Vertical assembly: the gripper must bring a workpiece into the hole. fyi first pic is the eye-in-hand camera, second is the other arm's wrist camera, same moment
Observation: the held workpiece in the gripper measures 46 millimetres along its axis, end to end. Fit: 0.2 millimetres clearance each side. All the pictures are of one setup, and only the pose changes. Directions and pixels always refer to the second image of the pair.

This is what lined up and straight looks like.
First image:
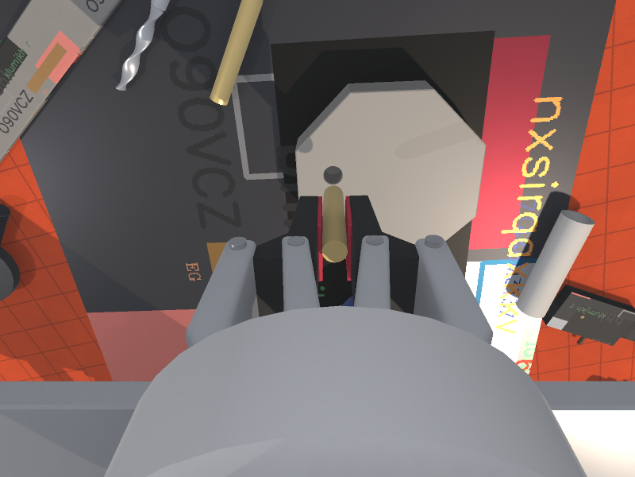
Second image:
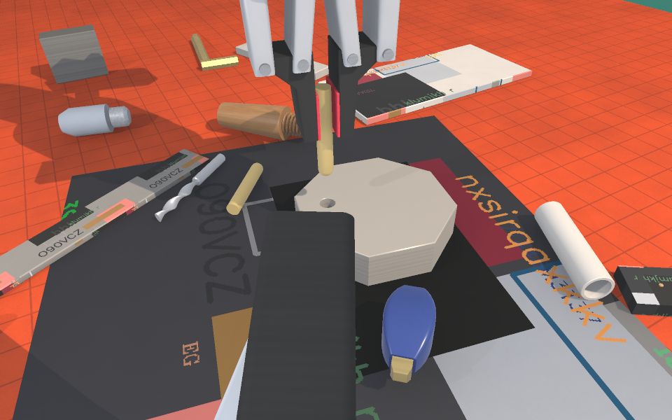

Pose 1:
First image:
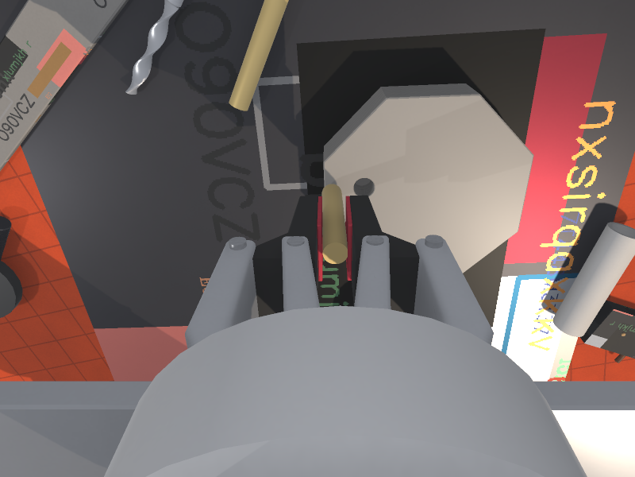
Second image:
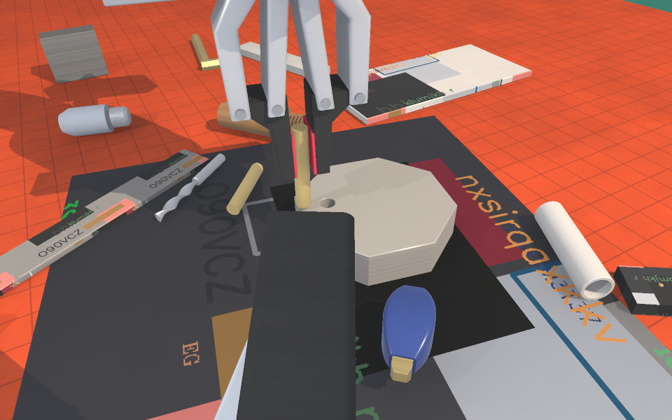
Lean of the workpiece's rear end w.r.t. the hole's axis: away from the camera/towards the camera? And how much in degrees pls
0°

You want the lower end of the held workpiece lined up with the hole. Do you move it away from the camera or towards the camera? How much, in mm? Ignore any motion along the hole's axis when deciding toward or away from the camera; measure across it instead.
3 mm away

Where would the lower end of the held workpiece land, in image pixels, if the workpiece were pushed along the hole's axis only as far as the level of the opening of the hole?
(303, 207)

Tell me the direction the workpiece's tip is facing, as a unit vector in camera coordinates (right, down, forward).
[0.00, 0.78, 0.62]

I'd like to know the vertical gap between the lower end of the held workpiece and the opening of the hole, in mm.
0
